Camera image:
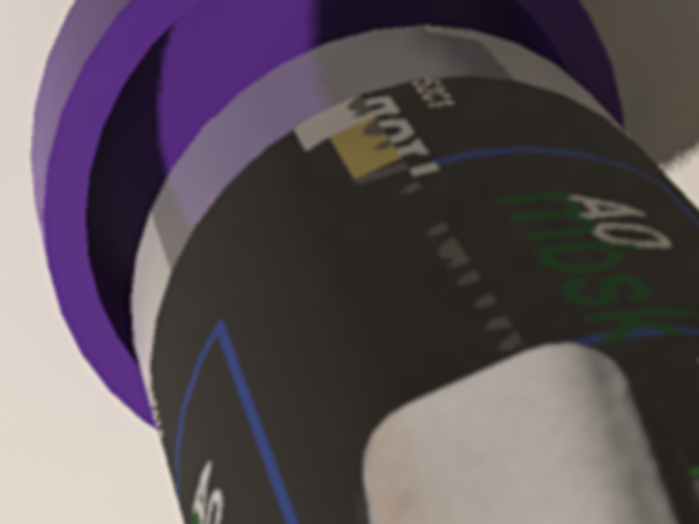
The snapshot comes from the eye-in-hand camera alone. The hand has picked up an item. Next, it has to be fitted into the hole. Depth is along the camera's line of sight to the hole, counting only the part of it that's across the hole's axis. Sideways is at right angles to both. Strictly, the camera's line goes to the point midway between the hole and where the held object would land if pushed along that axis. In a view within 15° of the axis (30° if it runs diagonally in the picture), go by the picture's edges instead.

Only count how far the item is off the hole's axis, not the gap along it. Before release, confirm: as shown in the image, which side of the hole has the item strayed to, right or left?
Right
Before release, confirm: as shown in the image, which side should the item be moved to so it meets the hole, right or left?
Left
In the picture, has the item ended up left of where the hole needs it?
No
